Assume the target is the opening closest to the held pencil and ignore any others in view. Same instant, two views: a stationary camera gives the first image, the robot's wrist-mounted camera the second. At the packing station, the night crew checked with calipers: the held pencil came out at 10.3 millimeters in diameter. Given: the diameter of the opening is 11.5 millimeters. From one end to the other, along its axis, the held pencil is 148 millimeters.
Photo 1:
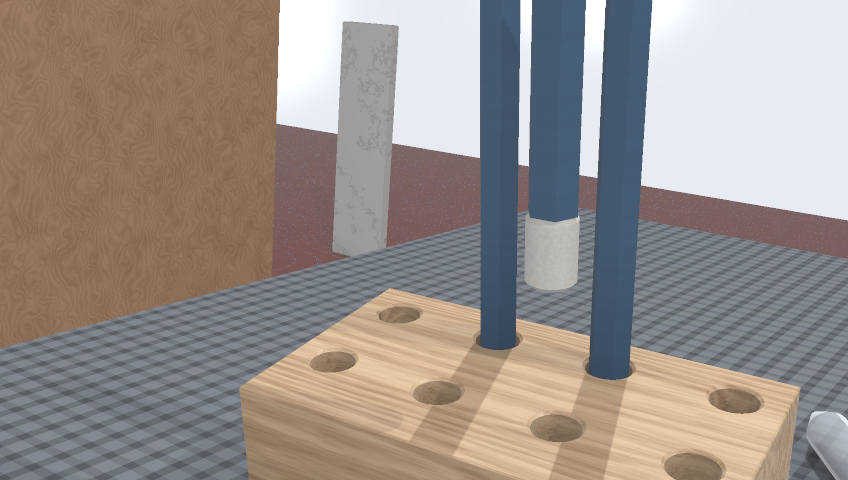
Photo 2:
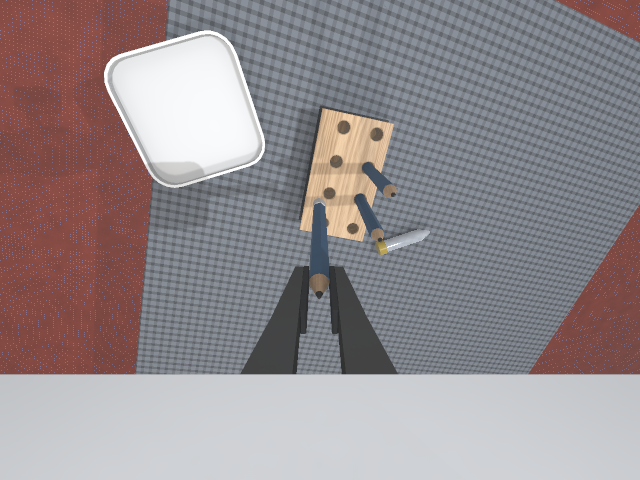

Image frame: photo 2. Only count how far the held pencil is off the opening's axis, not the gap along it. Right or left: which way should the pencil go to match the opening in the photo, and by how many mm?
Right, 10 mm

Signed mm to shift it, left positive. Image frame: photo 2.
-10 mm
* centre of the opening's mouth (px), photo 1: (556, 425)
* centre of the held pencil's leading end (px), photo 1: (550, 283)
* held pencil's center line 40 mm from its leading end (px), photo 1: (556, 81)
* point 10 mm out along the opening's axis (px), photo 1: (557, 385)
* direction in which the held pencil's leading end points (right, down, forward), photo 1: [0.02, 0.93, 0.37]
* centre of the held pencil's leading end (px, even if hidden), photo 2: (319, 203)
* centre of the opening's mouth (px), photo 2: (329, 193)
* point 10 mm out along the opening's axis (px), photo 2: (329, 195)
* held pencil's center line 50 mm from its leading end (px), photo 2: (319, 222)
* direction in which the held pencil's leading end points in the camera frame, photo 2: [0.00, -0.37, 0.93]
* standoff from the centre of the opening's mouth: 38 mm
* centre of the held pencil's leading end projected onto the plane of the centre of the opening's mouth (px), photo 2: (319, 193)
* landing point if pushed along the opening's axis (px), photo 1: (545, 449)
